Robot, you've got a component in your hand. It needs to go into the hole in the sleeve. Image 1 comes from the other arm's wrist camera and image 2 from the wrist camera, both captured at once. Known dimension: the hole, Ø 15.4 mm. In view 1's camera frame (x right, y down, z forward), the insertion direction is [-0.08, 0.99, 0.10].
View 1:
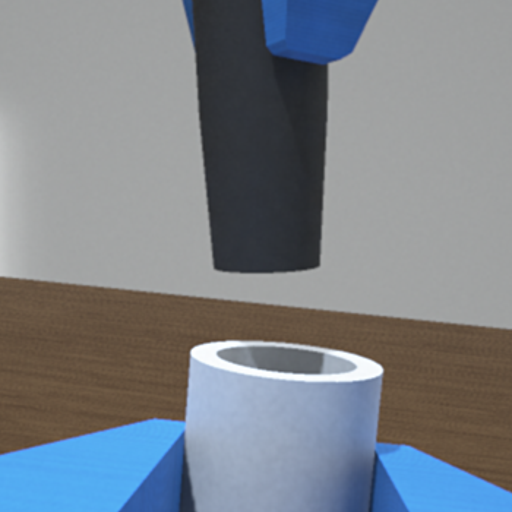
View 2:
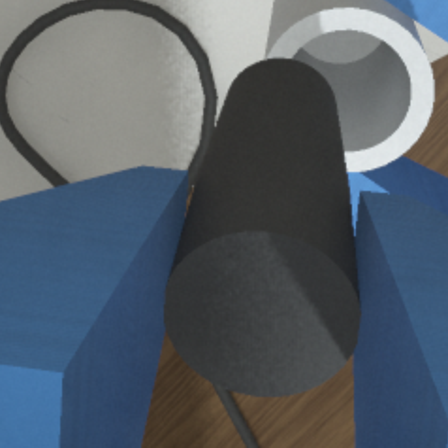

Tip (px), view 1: [266, 266]
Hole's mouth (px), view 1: [285, 359]
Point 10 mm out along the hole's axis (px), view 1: [294, 267]
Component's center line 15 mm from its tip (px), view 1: [263, 135]
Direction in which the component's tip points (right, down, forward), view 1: [0.03, 0.99, 0.14]
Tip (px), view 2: [280, 109]
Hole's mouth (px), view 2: [346, 91]
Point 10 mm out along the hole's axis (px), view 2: [349, 122]
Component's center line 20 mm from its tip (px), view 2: [271, 209]
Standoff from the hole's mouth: 9.4 mm
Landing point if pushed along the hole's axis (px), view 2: [283, 81]
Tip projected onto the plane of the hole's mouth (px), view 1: [259, 345]
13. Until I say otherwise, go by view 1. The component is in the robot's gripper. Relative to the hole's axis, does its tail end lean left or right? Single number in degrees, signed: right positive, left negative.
-6
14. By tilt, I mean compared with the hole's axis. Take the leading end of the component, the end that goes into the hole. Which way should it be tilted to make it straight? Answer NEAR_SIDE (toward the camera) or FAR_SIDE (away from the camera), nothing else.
NEAR_SIDE
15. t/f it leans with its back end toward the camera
true
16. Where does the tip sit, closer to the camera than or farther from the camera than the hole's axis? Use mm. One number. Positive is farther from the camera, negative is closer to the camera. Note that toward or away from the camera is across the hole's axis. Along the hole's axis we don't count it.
7.0
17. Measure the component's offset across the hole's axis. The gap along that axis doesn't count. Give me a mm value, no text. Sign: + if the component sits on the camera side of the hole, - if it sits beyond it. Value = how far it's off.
-7.0
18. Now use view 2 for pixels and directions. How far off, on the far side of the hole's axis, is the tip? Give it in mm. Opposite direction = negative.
-1.2
